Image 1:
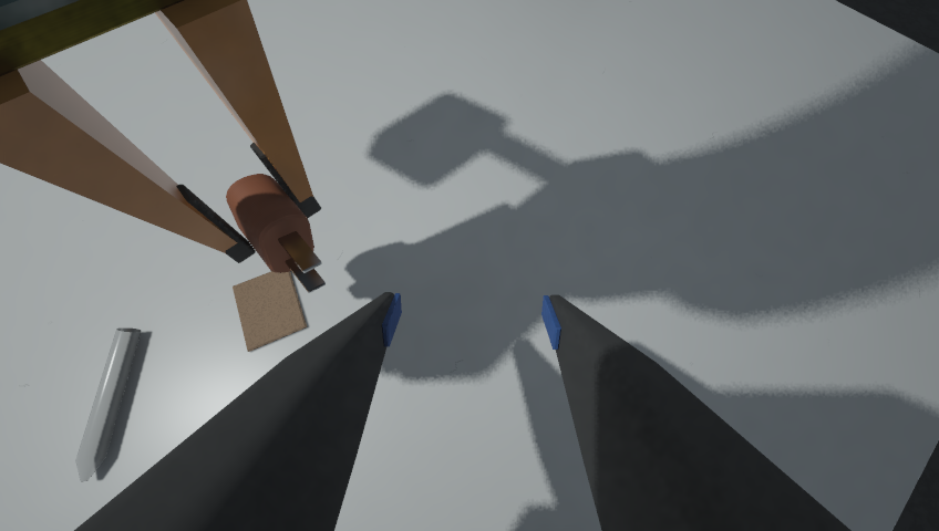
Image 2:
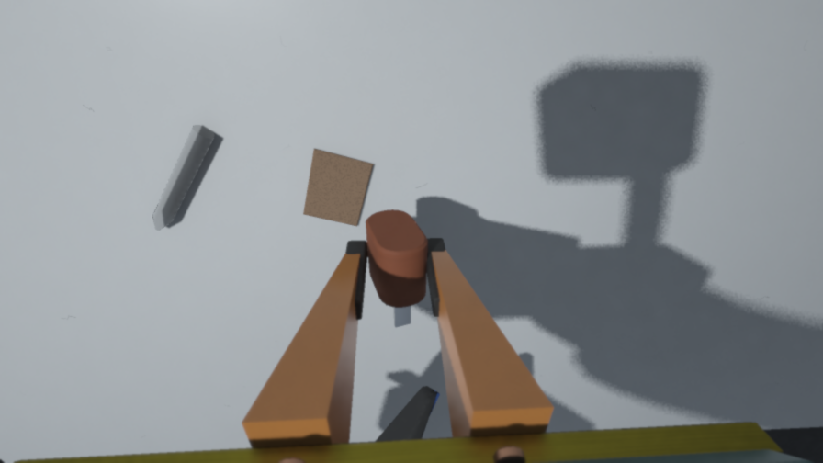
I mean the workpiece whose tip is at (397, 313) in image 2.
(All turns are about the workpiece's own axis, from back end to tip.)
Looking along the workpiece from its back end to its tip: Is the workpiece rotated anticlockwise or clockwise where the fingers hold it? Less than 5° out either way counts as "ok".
Anticlockwise
